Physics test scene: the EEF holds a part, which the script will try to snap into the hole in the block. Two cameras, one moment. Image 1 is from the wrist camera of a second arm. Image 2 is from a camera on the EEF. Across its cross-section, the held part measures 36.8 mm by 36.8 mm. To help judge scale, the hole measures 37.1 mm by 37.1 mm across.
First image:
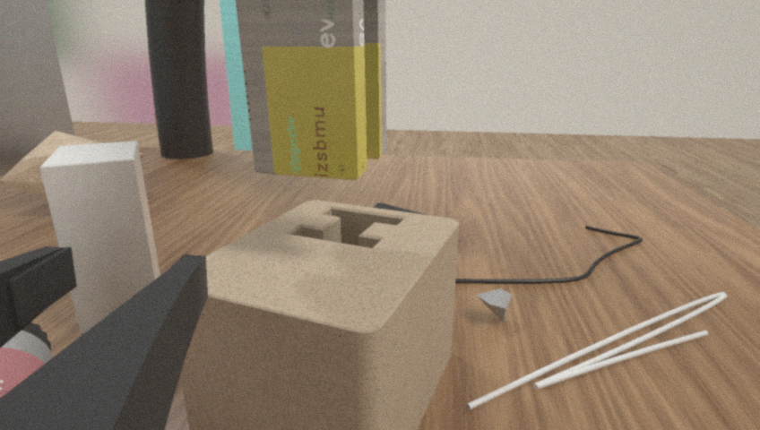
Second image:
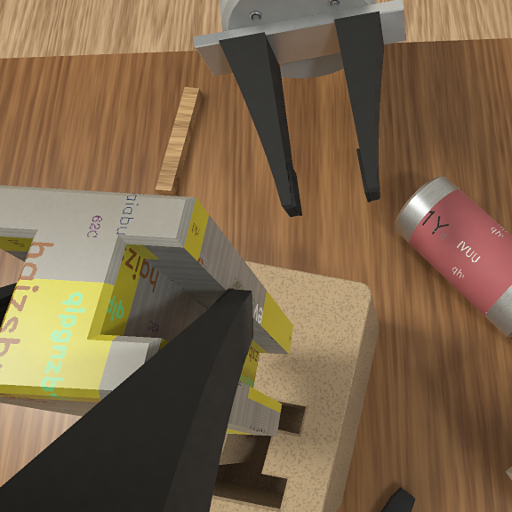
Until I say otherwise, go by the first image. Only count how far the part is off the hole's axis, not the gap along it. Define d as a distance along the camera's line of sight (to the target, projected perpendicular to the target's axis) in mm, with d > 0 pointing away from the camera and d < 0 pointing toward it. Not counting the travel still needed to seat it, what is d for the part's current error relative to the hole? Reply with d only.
-21.0

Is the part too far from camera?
No

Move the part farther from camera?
Yes

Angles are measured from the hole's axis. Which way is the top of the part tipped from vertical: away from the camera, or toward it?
toward

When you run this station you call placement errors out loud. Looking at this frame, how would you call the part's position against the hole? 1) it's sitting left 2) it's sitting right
1

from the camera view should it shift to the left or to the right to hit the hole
to the right

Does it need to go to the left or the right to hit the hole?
right
